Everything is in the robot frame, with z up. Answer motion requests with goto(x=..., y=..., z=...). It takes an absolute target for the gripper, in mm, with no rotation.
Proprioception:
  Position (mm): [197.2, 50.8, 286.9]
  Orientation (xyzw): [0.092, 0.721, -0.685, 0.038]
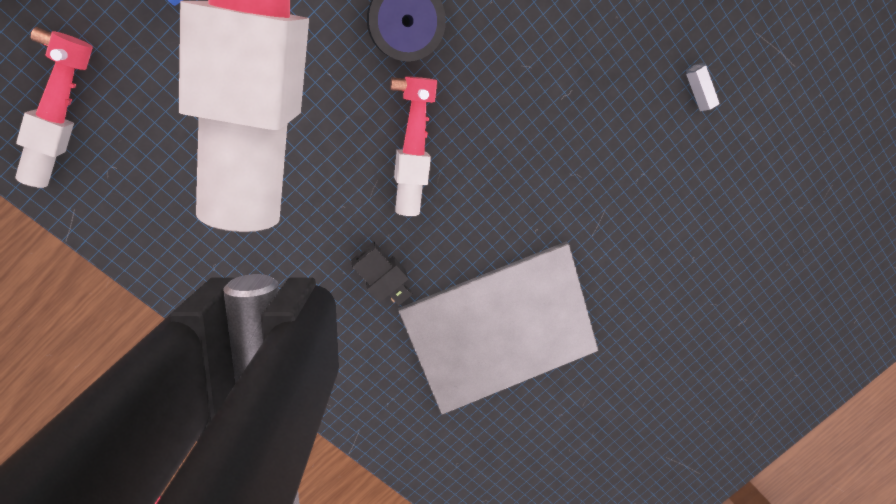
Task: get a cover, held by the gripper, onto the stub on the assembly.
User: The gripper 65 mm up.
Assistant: goto(x=197.2, y=50.8, z=351.9)
